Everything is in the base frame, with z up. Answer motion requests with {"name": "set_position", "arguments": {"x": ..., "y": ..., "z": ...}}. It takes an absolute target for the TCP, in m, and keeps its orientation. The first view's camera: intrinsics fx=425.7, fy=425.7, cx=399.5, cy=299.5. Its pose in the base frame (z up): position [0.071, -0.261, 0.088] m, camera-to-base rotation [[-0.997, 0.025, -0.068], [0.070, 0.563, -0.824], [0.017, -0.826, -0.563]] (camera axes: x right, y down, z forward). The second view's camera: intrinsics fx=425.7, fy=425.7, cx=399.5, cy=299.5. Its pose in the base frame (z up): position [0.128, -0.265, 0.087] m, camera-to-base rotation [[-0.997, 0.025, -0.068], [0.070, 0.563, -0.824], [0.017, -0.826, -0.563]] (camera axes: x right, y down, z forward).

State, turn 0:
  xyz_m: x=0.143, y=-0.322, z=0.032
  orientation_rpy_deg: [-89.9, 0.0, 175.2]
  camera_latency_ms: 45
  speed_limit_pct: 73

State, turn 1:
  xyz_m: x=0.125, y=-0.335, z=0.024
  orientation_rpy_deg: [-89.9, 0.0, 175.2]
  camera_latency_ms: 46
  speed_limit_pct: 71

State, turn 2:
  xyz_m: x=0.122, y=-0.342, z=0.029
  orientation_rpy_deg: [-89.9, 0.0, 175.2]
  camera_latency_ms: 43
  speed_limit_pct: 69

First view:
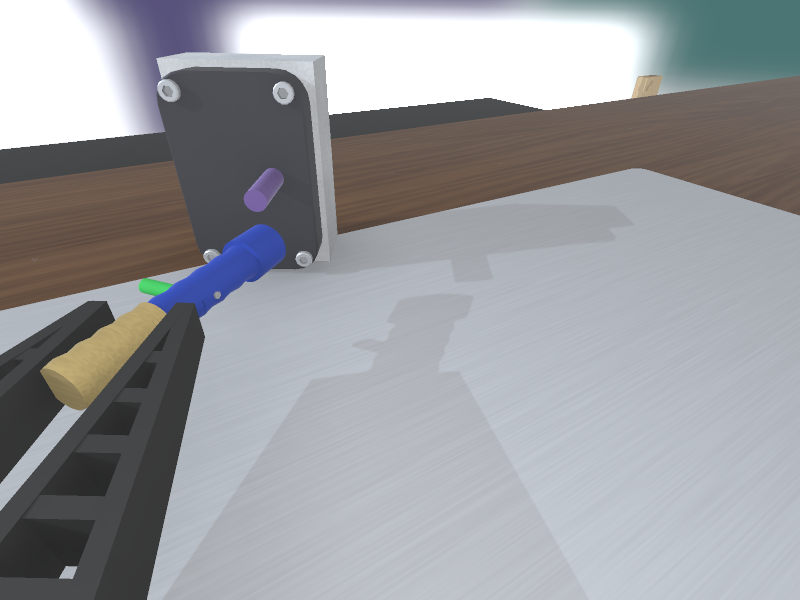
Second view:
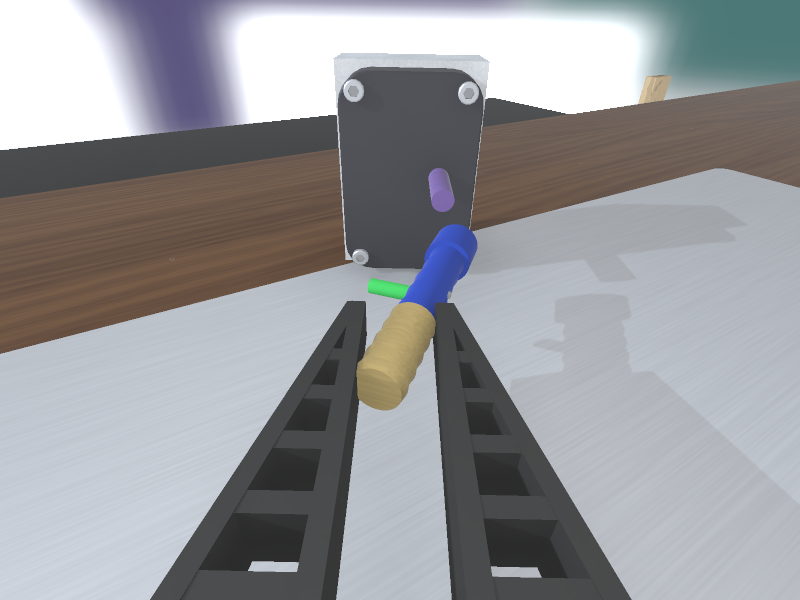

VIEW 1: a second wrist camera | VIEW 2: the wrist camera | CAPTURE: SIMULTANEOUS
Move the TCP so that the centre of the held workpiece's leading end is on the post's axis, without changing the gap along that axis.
{"name": "set_position", "arguments": {"x": 0.126, "y": -0.342, "z": 0.039}}
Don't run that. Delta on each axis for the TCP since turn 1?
x=-0.003, y=-0.007, z=0.005
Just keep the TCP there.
{"name": "set_position", "arguments": {"x": 0.122, "y": -0.342, "z": 0.029}}
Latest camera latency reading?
43 ms
